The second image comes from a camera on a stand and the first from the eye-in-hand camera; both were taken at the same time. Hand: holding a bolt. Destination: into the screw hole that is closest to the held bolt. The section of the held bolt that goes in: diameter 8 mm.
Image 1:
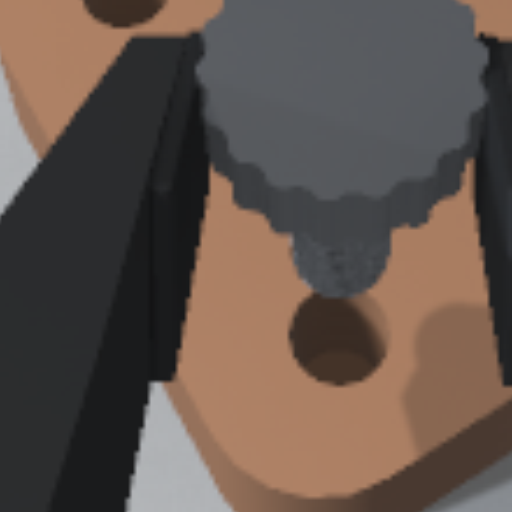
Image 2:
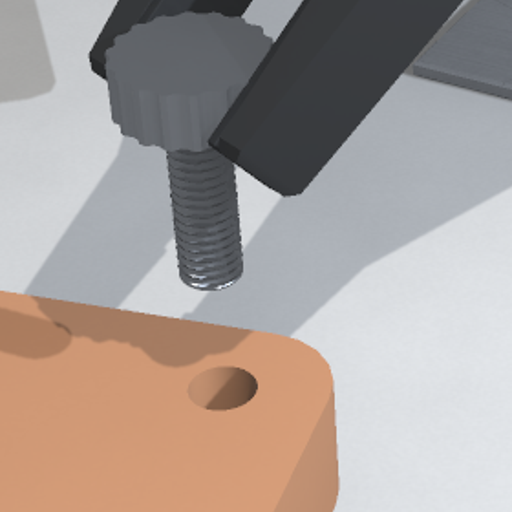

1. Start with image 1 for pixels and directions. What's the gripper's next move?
It's lined up and straight, so slide it straight in.
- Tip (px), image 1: (340, 252)
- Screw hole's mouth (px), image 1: (339, 334)
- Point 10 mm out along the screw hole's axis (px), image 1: (340, 291)
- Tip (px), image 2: (211, 273)
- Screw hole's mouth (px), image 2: (222, 388)
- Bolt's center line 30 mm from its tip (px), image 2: (190, 59)
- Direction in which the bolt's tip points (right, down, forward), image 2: [0.00, 0.81, 0.58]
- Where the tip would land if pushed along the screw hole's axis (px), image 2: (222, 388)
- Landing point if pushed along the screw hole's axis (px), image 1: (339, 334)
